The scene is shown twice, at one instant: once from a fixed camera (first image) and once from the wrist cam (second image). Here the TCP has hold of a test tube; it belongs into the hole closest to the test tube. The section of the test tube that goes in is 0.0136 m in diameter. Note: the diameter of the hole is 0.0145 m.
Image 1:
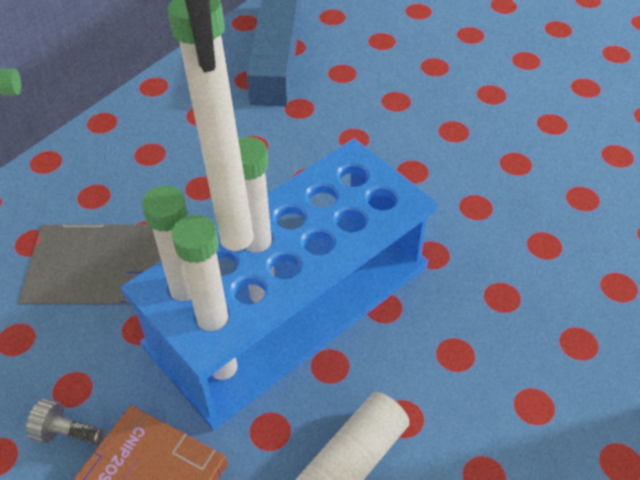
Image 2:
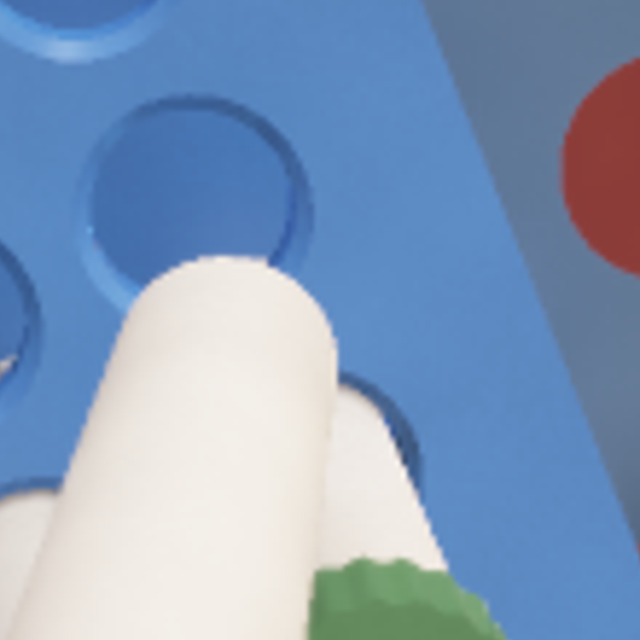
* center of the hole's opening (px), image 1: (249, 289)
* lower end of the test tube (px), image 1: (237, 239)
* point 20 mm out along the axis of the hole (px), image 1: (245, 263)
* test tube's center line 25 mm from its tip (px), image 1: (228, 194)
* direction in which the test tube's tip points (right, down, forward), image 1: [0.06, 0.71, 0.71]
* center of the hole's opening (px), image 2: (193, 216)
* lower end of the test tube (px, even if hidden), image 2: (227, 363)
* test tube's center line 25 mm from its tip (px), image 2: (201, 470)
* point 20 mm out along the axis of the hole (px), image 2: (210, 275)
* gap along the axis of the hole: 36.8 mm
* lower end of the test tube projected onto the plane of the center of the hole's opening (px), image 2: (194, 244)
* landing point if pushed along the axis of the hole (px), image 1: (244, 290)

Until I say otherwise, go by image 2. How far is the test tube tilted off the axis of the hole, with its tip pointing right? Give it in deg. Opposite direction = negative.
7

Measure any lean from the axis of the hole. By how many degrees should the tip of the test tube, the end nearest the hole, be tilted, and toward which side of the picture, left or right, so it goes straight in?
7° to the left

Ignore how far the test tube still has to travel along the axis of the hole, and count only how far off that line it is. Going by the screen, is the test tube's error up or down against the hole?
The error is down on the screen.

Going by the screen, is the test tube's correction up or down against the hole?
The correction is up on the screen.

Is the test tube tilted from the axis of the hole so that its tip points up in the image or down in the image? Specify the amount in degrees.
0°

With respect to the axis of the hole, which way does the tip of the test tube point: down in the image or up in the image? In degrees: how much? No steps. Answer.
0°
